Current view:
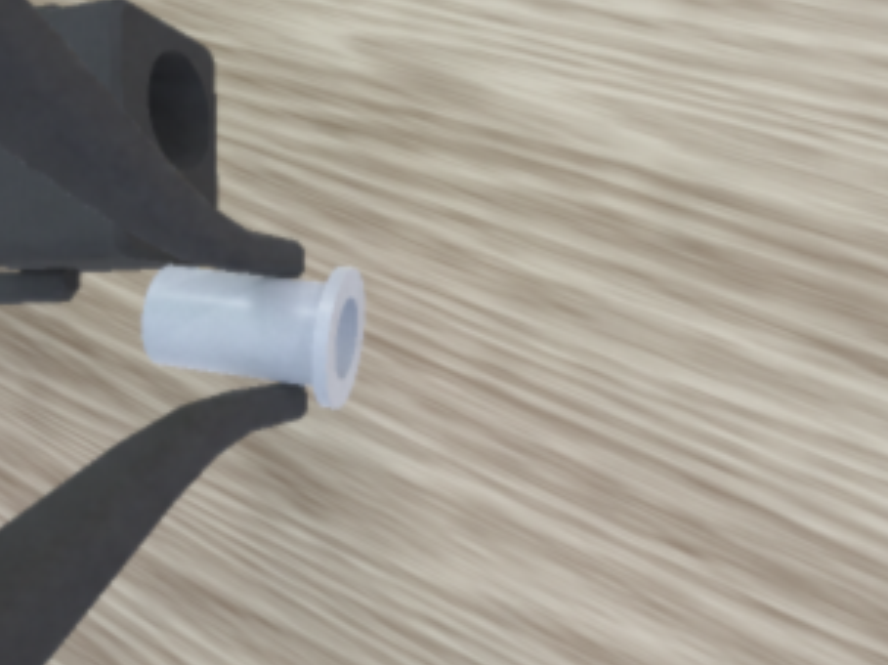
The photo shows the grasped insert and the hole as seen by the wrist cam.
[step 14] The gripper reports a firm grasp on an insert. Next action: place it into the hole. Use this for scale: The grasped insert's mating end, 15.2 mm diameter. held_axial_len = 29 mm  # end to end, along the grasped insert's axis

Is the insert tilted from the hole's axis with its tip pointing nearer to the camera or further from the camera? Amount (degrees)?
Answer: Nearer, 5 degrees

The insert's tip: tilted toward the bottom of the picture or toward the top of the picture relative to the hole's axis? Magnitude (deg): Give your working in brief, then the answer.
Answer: Tip at [165, 314]
20 mm back along its center line: [289, 330]
If it were straight, that would be at [284, 311]
The difference has a component of 21.0 px toward the bottom of the picture
At about 6.77 px/mm, that's 21.0 / 6.77 = 3.1 mm
Its back end leans asin(3.1 / 20) = 9° that way, so its tip points toward the top of the picture
Answer: Up, 9 degrees

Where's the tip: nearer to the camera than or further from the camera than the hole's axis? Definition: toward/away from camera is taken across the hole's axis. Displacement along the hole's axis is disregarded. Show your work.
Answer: Tip at [165, 314], hole at [180, 111]
Gap along the axis ≈ 1.5 mm
Pushed straight in, it lands at [157, 315]
Its miss has a component of 43.4 px nearer to the camera
Scale that way ≈ 3.3 px/mm
Offset = 43.4 / 3.3 = 13.2 mm
Answer: Nearer

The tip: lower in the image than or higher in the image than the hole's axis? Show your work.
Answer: Tip at [165, 314], hole at [180, 111]
Gap along the axis ≈ 1.5 mm
Pushed straight in, it lands at [157, 315]
Its miss has a component of 201.6 px toward the bottom of the picture
Scale that way ≈ 6.36 px/mm
Offset = 201.6 / 6.36 = 31.7 mm
Answer: Lower
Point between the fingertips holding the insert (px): [292, 329]
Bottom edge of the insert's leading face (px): [163, 363]
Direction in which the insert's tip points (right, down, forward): [-0.96, -0.12, 0.27]
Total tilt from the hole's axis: 10 degrees
